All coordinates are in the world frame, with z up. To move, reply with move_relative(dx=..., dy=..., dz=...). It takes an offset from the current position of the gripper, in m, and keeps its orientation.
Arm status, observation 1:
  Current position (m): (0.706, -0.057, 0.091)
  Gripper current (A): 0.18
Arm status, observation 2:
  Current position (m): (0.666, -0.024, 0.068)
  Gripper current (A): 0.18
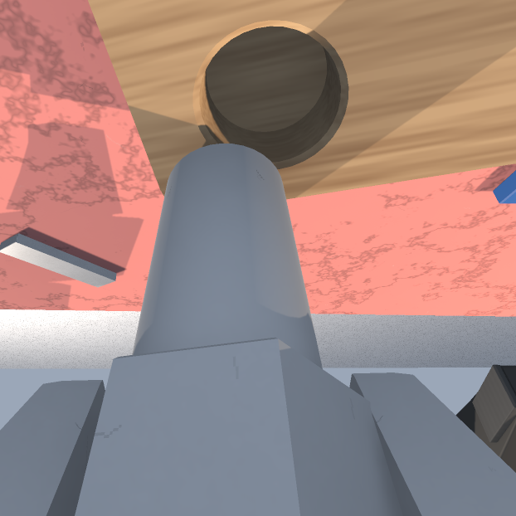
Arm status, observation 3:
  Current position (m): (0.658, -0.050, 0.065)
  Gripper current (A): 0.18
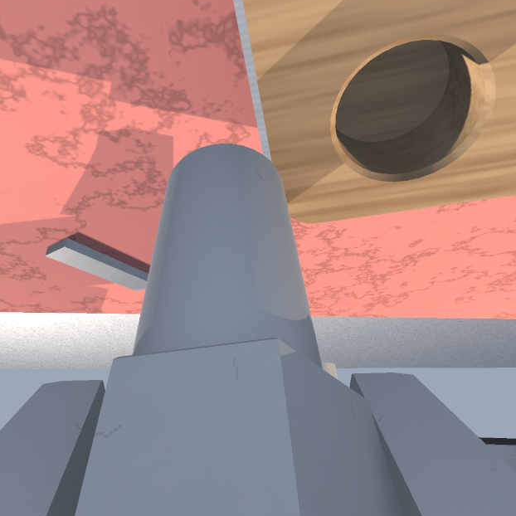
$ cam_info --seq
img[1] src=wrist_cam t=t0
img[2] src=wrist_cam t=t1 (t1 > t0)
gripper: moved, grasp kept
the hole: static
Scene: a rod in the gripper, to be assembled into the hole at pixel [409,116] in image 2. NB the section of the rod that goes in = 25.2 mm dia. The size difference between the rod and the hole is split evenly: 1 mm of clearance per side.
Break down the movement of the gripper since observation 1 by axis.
(-0.048, 0.007, -0.026)
